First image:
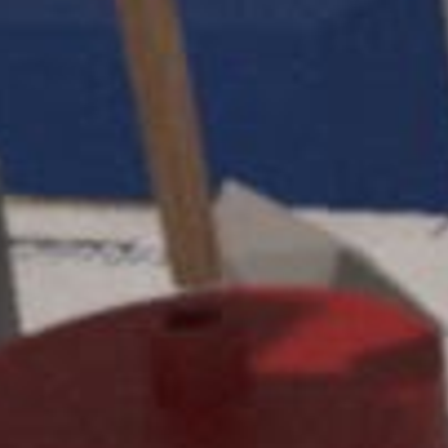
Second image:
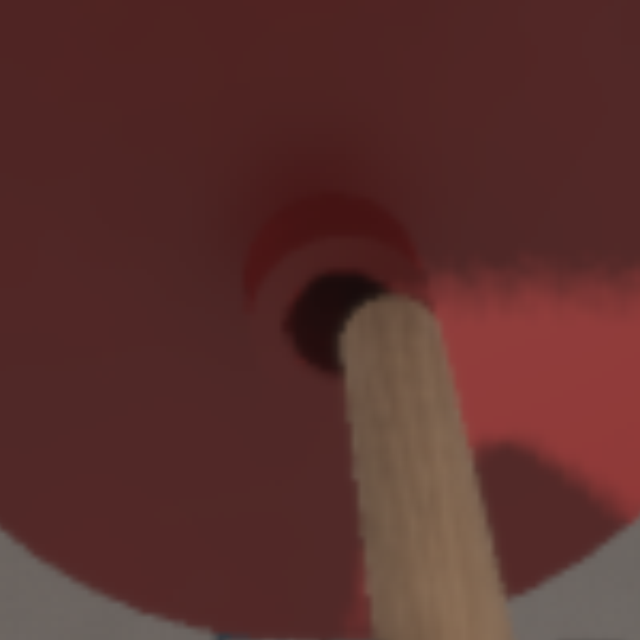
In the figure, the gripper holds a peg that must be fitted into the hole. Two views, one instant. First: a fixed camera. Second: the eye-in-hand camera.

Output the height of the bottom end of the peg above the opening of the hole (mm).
5 mm
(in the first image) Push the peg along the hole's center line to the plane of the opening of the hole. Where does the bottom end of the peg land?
(203, 309)
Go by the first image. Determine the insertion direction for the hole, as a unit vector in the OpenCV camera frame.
[0.11, 0.95, 0.29]
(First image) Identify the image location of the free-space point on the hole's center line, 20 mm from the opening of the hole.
(171, 194)
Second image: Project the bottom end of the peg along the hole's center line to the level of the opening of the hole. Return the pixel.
(385, 321)
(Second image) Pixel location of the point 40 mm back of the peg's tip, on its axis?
(432, 572)
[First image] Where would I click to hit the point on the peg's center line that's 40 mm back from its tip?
(151, 30)
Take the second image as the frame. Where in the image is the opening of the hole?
(343, 324)
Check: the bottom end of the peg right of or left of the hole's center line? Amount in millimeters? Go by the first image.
right, 2 mm
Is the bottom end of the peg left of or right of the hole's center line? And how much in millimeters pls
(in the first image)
right, 2 mm
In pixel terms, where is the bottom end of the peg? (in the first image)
(198, 278)
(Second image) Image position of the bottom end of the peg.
(392, 343)
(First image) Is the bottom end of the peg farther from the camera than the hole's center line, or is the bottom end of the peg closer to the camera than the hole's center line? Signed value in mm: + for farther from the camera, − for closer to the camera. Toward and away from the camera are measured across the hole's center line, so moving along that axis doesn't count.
3
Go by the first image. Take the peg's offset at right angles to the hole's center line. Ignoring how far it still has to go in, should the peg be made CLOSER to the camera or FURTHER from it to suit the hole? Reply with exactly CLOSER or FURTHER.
CLOSER
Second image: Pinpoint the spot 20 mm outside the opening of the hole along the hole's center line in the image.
(366, 419)
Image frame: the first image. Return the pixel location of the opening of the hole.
(191, 318)
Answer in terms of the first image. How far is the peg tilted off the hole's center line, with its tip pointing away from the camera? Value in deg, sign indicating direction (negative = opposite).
2
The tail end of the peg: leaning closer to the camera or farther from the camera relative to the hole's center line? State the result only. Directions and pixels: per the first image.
closer
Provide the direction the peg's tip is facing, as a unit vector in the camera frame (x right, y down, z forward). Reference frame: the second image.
[-0.10, -0.30, 0.95]
